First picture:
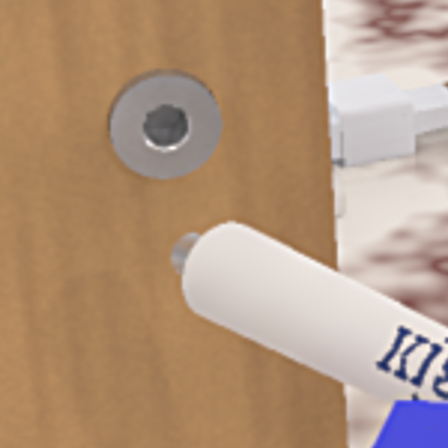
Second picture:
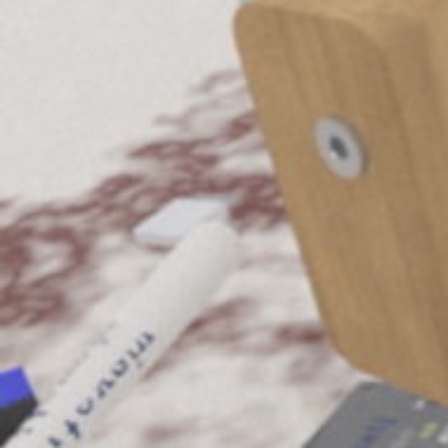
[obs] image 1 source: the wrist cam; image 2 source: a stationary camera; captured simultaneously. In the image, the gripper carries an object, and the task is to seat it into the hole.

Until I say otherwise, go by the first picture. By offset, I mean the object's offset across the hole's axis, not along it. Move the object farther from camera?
No

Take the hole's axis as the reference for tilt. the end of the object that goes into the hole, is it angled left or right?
left

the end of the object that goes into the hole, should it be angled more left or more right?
right

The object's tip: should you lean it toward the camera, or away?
away

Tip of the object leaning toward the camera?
Yes

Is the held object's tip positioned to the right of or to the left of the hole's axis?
Left

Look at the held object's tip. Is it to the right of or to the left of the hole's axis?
Left
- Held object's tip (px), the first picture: (188, 253)
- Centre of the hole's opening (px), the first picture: (166, 127)
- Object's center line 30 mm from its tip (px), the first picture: (425, 369)
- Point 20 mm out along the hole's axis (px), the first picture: (199, 213)
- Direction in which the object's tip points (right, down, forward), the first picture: [-0.73, -0.29, 0.63]
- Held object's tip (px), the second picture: (231, 229)
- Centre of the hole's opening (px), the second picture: (337, 148)
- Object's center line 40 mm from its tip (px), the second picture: (82, 401)
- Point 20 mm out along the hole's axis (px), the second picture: (228, 209)
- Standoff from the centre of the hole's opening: 19.8 mm
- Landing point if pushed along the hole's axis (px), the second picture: (338, 168)
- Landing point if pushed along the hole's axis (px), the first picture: (156, 165)
